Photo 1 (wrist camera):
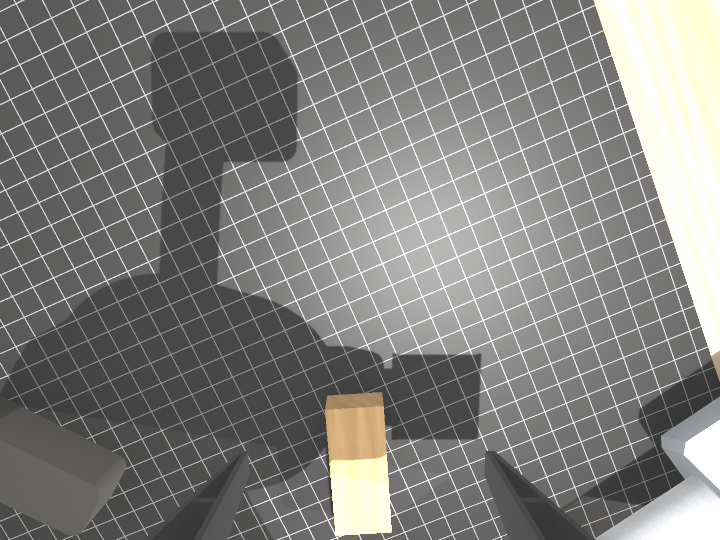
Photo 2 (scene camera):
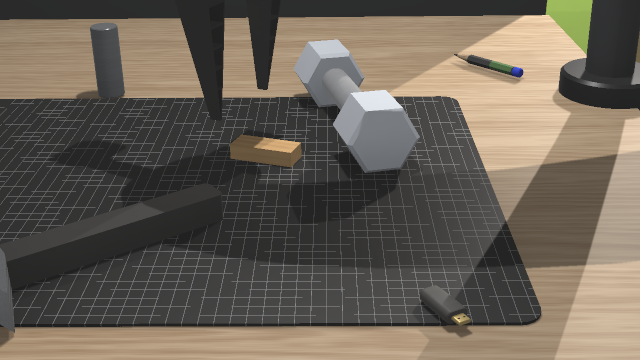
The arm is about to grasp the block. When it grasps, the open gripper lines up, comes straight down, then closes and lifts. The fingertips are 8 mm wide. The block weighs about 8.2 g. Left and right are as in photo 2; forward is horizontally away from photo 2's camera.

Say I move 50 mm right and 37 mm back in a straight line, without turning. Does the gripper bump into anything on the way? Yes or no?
No
